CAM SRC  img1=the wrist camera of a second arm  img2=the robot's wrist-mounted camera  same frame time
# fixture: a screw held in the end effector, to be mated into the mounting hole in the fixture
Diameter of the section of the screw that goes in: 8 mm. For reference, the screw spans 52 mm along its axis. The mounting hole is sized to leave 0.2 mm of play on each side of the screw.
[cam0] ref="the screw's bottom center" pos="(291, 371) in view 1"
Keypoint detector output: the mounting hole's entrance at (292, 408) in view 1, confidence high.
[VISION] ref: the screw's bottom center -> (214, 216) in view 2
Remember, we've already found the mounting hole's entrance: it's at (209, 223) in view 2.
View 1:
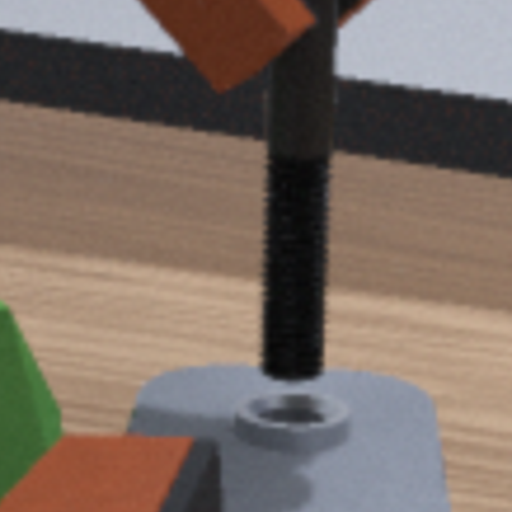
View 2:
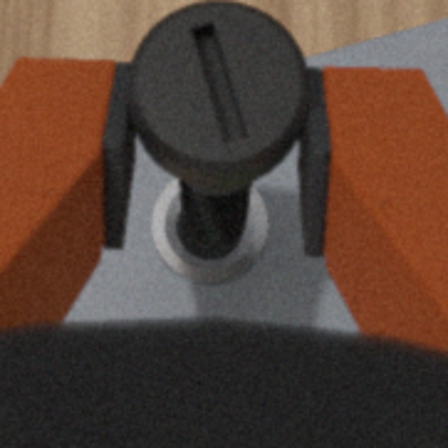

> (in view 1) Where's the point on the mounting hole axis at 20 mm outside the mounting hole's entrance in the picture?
(298, 250)

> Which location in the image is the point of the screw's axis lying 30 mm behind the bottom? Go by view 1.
(299, 126)

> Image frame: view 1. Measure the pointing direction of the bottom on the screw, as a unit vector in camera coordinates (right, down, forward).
[-0.08, 0.92, 0.39]

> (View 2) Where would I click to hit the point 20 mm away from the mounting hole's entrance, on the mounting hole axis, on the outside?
(204, 187)

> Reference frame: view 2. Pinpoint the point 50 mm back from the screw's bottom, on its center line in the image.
(218, 89)

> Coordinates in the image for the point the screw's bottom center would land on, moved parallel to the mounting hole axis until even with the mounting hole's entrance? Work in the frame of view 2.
(215, 224)

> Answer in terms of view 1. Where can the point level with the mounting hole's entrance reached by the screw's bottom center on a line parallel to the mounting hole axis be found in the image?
(290, 410)

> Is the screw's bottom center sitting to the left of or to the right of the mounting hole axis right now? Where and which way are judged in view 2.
Right

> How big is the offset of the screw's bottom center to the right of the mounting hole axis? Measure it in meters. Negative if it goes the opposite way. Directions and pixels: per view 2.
0.0007

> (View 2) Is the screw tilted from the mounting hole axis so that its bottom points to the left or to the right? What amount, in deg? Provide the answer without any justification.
Left, 1.7 deg

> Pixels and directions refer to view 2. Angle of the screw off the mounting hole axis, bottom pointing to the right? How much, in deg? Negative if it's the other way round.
-1.7

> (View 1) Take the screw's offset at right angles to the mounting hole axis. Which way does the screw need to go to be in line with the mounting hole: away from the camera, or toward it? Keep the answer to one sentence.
It needs to go away from the camera.
